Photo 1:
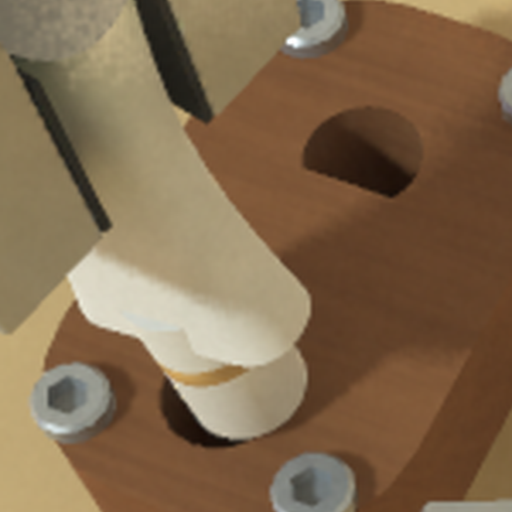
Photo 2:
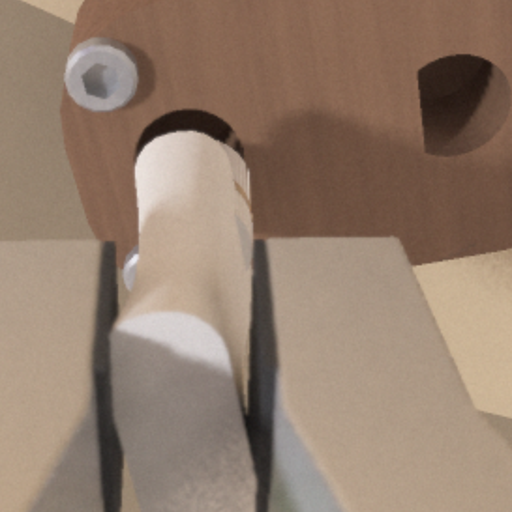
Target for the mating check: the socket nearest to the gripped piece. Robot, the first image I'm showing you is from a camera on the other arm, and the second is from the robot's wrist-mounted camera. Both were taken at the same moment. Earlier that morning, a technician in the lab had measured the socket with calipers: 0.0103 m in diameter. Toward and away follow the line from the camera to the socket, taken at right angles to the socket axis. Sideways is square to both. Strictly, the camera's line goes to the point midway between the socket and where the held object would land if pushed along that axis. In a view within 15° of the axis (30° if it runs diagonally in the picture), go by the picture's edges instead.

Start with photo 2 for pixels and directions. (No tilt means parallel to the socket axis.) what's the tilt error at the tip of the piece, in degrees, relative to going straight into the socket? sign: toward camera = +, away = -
-8°
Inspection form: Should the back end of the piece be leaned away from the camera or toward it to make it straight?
The back end should be leaned 8° away from the camera.
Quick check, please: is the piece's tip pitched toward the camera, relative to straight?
No
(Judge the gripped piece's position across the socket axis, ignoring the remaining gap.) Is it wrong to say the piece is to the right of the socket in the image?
No
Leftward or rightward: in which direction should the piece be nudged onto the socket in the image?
Leftward
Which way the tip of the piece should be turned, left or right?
It should be turned to the left.
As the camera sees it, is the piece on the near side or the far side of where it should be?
the far side
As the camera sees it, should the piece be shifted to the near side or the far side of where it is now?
the near side
